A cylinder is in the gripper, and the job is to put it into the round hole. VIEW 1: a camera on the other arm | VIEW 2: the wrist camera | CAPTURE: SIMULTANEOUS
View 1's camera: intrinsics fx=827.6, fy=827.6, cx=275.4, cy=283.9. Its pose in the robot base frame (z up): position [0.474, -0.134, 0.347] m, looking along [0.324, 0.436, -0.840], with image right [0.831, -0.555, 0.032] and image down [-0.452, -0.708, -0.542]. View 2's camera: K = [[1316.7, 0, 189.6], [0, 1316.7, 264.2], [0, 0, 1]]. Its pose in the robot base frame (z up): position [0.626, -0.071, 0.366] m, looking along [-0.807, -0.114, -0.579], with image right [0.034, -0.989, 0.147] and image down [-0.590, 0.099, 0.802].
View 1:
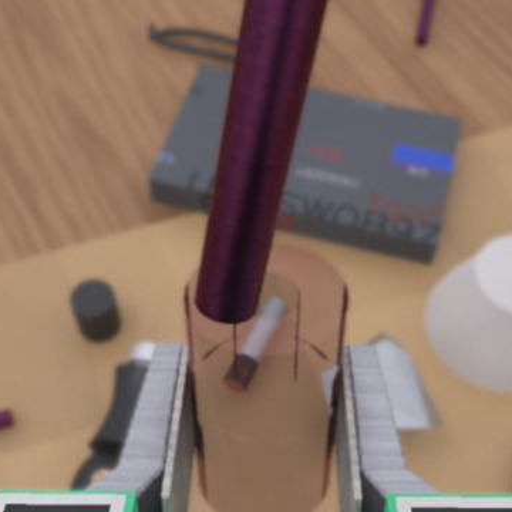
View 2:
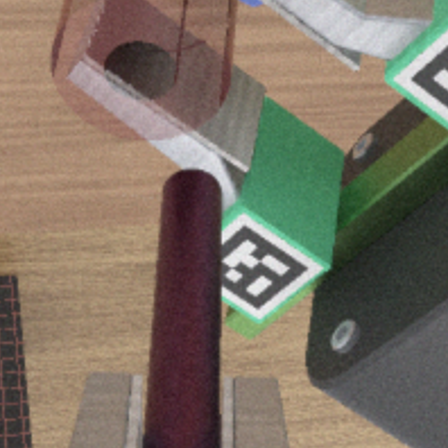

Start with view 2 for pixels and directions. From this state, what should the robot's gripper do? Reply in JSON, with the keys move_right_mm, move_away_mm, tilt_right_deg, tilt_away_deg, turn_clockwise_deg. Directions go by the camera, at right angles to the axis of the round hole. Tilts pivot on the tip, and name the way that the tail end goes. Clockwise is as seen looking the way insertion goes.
{"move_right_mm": -8.3, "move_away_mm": -10.0, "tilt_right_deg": -2, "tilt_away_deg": 10, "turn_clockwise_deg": 0}
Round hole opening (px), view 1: [266, 294]
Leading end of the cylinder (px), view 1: [225, 302]
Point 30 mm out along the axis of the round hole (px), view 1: [268, 96]
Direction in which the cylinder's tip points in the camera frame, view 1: [-0.19, 0.77, 0.61]
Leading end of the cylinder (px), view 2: [192, 194]
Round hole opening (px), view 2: [140, 71]
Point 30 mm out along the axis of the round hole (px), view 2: [112, 244]
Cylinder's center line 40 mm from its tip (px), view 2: [182, 413]
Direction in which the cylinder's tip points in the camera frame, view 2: [0.03, -0.59, 0.81]
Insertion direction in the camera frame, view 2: [0.07, -0.72, 0.69]
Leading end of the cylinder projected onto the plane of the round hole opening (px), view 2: [197, 141]
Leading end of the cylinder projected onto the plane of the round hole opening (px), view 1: [227, 360]

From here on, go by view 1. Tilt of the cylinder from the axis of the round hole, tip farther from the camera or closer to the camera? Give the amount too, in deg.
Closer, 3 deg

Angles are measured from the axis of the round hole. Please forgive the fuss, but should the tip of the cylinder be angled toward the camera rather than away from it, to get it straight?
No
